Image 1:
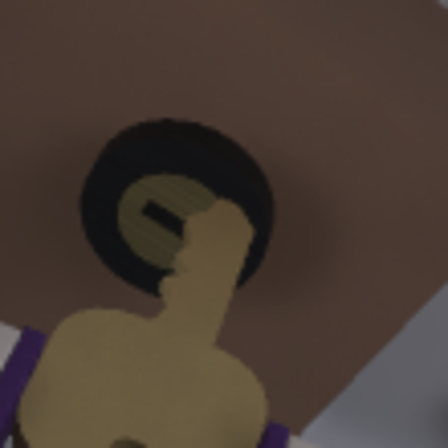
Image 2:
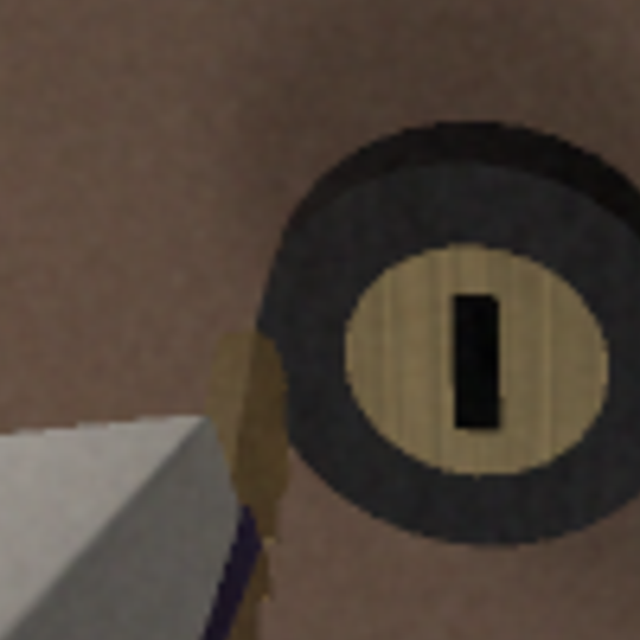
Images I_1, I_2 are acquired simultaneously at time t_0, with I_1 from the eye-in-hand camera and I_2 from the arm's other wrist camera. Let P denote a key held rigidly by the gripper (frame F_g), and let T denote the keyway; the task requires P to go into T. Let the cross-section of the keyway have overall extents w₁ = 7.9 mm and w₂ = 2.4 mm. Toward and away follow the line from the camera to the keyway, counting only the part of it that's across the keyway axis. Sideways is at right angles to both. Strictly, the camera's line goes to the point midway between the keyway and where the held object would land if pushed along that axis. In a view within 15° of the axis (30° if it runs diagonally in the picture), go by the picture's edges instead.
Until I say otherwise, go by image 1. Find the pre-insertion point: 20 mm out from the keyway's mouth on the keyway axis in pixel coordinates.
(132, 324)
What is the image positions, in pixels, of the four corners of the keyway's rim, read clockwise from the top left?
(150, 198), (208, 235), (197, 249), (139, 212)
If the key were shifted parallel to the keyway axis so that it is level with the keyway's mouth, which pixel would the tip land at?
(236, 180)
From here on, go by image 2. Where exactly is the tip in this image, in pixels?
(262, 366)
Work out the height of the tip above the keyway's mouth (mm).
6
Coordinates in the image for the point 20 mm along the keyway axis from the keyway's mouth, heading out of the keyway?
(430, 586)
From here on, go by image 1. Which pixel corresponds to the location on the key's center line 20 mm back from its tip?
(180, 324)
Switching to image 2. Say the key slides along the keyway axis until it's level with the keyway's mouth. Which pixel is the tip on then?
(281, 305)
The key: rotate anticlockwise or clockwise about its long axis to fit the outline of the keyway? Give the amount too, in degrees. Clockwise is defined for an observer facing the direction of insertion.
12° clockwise
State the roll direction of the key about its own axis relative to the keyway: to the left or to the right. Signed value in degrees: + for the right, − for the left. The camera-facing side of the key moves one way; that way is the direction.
-12
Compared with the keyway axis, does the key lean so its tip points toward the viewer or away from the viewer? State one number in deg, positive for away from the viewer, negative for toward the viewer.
+2
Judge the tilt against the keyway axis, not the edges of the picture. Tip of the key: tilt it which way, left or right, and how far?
4° to the right
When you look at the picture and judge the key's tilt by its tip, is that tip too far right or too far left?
The tip is too far left.
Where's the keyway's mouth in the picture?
(476, 363)
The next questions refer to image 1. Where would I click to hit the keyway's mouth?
(174, 223)
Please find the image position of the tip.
(226, 207)
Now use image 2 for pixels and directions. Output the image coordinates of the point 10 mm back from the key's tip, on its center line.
(244, 477)
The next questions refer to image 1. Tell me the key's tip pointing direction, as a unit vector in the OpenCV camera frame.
[0.13, -0.68, 0.72]
